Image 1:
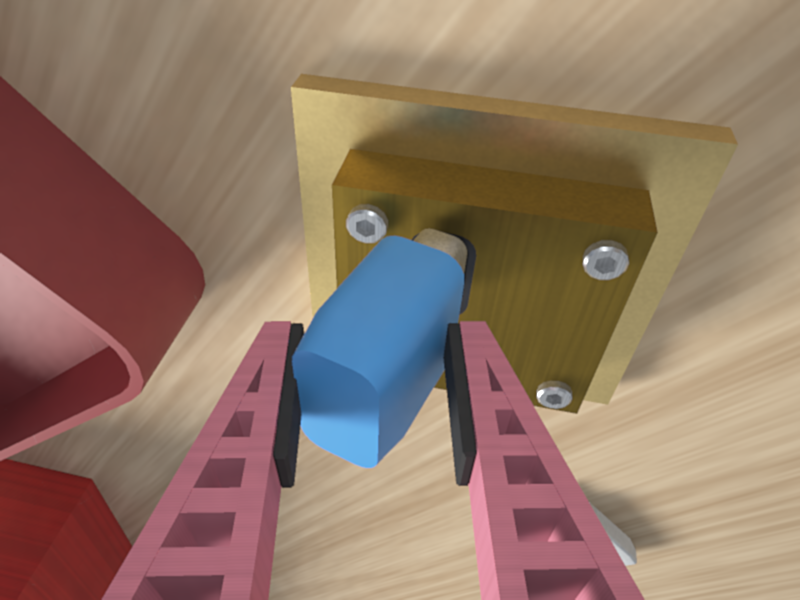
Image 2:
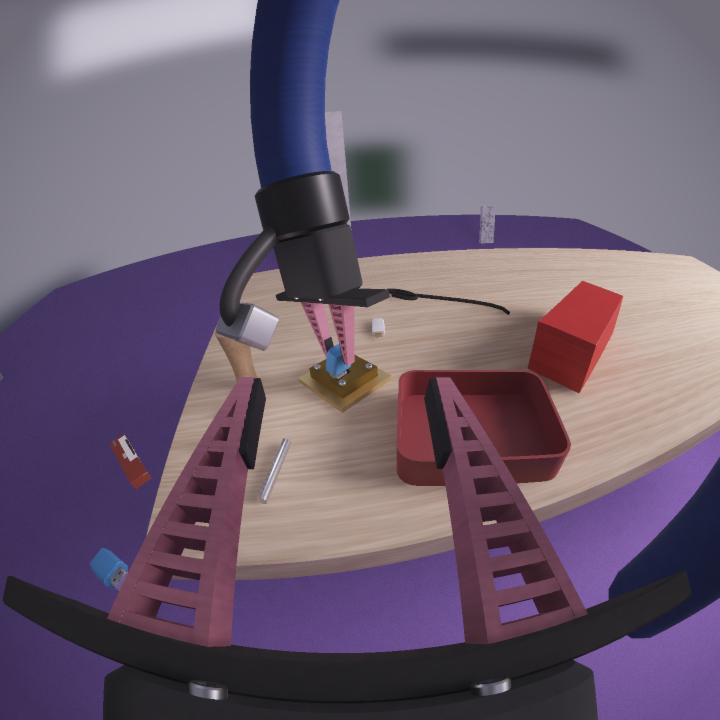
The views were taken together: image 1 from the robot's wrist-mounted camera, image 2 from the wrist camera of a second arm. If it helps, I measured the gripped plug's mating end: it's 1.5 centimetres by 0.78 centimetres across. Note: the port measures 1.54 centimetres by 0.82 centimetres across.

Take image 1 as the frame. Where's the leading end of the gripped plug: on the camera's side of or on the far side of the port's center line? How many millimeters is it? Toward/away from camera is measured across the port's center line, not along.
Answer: camera's side, 3.2 mm
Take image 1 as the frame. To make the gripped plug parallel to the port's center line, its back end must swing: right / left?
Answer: right
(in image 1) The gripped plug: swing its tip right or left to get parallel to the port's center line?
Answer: left
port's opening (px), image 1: (439, 276)
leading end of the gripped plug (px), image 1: (439, 271)
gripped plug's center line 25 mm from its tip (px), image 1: (356, 385)
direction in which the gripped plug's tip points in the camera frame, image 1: [0.46, -0.59, 0.66]
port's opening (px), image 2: (341, 373)
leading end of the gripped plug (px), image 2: (337, 372)
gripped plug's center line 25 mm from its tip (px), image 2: (339, 353)
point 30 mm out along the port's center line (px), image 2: (337, 345)
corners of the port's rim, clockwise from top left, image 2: (331, 375), (344, 368), (350, 371), (337, 379)
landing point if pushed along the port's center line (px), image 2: (338, 375)
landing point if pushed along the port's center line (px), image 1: (442, 261)
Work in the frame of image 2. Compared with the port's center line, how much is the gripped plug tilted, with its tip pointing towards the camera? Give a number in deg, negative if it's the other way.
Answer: -14
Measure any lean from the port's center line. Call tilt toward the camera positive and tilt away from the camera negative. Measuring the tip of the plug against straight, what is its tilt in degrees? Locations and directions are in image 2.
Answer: -14°
